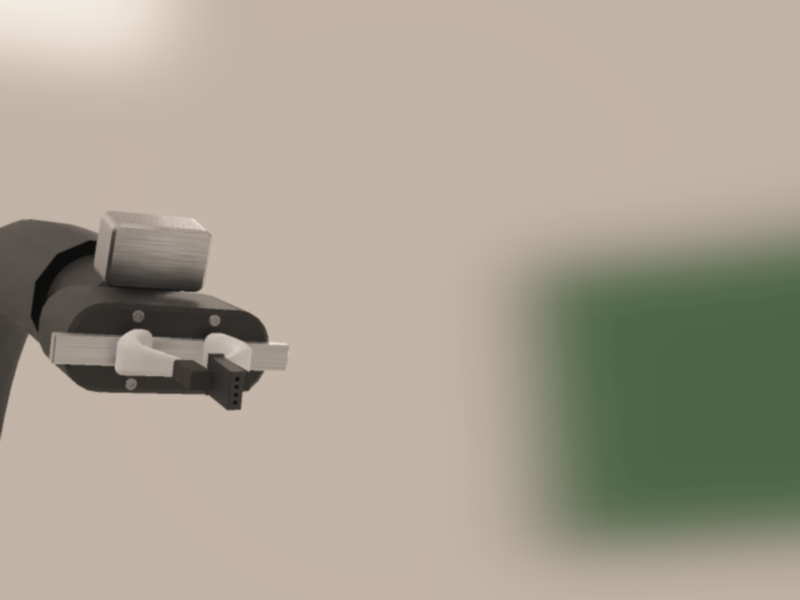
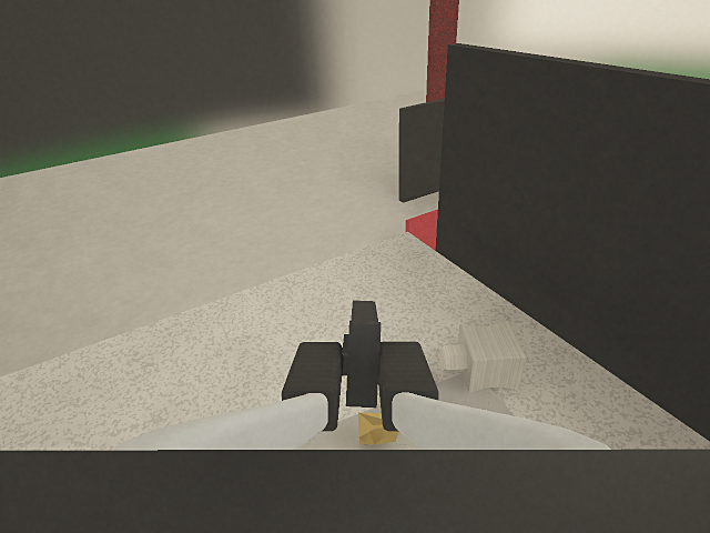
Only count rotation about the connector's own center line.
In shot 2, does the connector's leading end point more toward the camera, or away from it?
away
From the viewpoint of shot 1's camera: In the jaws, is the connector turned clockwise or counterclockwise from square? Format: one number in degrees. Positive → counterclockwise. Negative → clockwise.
+3
